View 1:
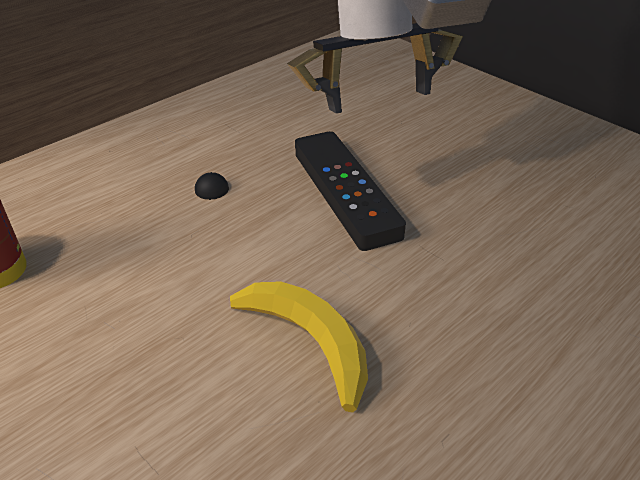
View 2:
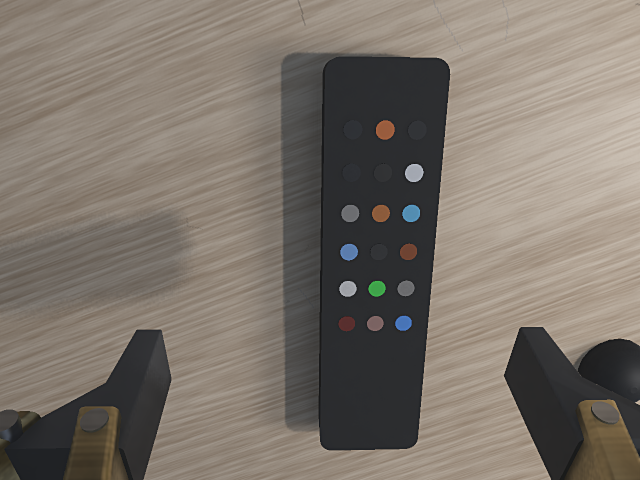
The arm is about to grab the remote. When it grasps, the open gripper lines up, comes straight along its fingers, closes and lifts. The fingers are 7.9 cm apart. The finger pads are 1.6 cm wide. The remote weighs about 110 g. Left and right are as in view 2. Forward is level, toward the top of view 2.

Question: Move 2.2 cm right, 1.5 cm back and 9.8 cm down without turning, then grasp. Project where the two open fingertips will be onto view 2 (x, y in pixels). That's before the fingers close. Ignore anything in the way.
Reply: (282, 262) and (465, 261)

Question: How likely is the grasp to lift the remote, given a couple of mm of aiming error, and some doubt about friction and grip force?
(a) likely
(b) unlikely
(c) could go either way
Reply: a

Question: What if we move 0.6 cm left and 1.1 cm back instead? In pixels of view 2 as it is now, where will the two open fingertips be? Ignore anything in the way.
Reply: (147, 399) and (482, 395)
